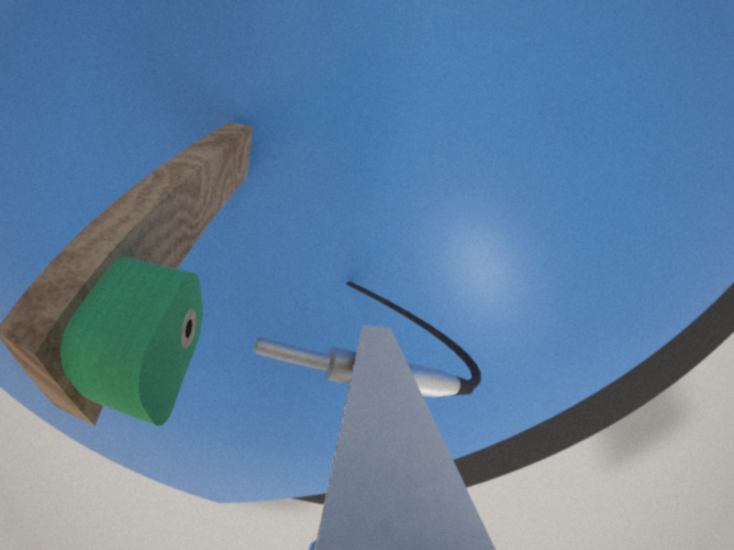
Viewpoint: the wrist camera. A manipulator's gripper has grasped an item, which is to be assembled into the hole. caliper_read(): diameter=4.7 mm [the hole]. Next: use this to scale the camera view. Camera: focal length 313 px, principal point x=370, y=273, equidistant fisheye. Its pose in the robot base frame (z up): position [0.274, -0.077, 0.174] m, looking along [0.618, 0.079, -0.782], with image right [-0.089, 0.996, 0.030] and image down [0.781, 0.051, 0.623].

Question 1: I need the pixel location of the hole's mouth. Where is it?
x=188, y=328

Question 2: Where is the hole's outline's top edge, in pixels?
x=190, y=319

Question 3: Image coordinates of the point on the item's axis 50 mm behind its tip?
x=438, y=383

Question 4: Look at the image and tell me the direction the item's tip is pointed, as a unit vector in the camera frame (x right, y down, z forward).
[-0.90, -0.30, -0.33]

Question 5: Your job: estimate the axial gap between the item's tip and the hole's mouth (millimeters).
17.4 mm

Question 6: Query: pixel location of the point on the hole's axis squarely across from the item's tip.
x=256, y=344

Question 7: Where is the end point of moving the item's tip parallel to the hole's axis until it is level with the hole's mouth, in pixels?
x=184, y=327

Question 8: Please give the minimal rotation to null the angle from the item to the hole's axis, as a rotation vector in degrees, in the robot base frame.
[3, 0, 10]

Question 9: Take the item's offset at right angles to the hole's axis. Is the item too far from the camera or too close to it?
Too close to the camera, by 3.3 mm.

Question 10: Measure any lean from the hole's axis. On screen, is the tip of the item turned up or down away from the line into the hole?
up

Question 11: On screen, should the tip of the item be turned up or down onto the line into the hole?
down

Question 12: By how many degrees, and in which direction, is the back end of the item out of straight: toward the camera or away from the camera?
10°, away from the camera

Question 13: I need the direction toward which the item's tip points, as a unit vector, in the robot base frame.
[-0.35, -0.93, 0.05]

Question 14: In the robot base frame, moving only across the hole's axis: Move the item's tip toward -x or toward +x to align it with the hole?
+x
